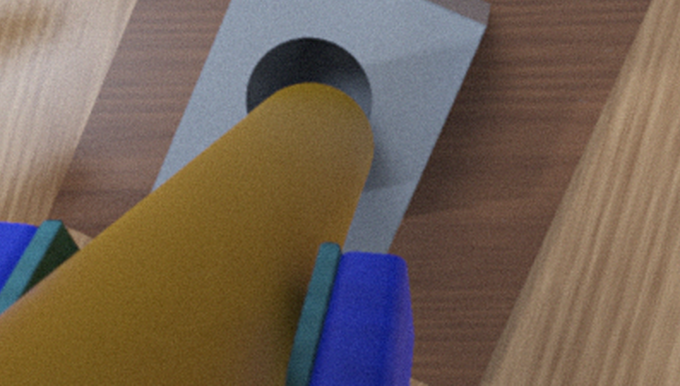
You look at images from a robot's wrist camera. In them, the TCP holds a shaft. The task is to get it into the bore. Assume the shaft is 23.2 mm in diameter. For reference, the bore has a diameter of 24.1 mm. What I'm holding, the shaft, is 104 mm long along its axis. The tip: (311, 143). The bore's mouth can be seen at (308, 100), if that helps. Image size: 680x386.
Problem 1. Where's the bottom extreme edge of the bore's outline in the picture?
(309, 163)

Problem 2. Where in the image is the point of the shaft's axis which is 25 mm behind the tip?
(283, 185)

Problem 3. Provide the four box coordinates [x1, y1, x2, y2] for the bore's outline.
[245, 37, 372, 163]

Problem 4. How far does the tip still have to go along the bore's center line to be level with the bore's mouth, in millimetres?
2.5 mm

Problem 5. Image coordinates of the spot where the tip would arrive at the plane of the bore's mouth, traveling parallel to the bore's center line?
(315, 140)

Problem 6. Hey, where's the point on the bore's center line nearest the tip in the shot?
(305, 103)

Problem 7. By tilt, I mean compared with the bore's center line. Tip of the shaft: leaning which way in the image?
Left

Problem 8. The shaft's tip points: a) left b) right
a

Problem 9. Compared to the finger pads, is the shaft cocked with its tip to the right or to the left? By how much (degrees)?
6 degrees left

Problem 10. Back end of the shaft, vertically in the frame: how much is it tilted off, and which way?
2°, up

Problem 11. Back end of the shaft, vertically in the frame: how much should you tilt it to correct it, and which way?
2°, down

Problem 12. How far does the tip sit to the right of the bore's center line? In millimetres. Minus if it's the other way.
+1.1

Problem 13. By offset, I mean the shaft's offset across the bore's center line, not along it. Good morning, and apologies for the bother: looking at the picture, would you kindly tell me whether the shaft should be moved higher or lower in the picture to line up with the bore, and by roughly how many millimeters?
Higher, by 7.5 mm
